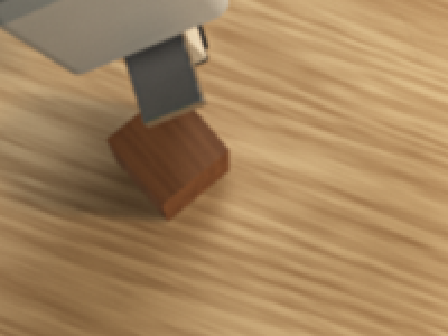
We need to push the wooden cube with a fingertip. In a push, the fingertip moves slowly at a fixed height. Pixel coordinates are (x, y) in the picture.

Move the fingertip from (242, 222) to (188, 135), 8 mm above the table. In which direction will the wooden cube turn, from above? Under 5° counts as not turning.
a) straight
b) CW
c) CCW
c
